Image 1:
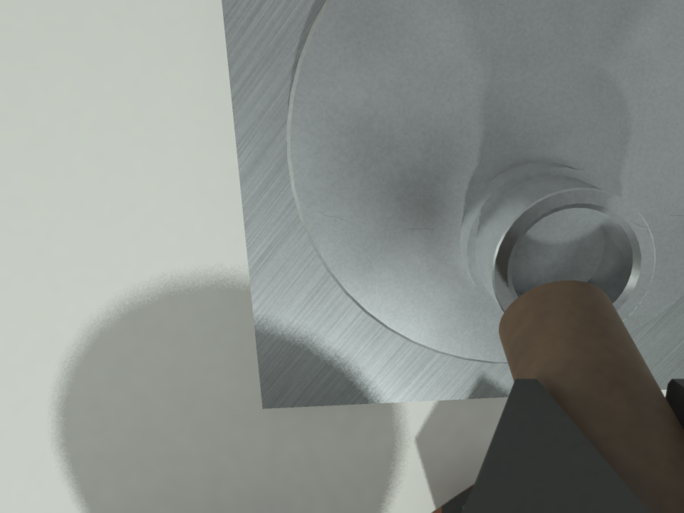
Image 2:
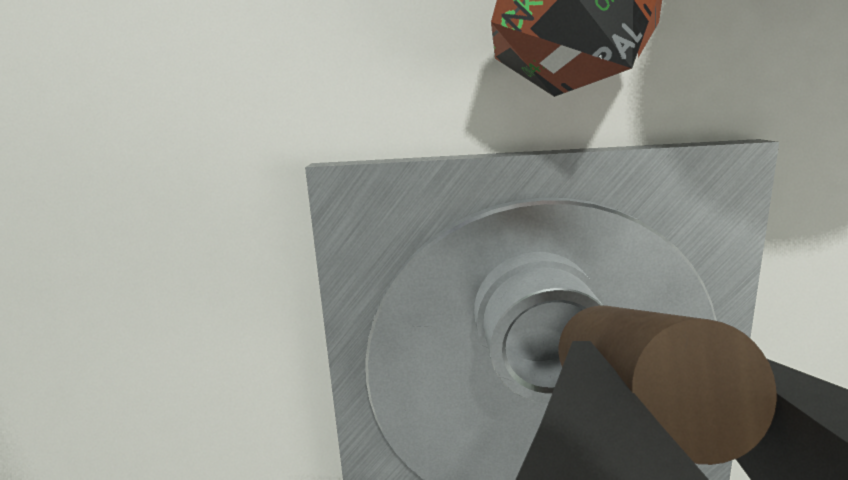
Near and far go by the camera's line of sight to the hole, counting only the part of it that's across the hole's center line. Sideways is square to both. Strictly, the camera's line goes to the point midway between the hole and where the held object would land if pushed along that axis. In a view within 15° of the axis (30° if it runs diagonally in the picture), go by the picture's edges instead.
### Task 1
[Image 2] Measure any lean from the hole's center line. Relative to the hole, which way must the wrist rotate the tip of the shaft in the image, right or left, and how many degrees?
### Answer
Right, 10 degrees
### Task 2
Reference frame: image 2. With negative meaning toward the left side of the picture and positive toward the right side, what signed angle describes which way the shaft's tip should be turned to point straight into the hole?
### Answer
+10°
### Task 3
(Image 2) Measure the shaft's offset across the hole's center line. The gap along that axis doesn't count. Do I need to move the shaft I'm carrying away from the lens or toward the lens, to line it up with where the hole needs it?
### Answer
I need to move it away from the lens.
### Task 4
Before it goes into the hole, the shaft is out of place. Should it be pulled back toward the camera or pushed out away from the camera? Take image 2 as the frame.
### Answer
Pushed out
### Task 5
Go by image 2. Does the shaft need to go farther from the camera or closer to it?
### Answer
Farther from the camera, by 1.5 mm.
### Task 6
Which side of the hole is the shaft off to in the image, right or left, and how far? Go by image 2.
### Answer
Right, 10.6 mm
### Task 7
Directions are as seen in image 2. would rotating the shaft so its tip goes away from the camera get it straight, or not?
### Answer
no
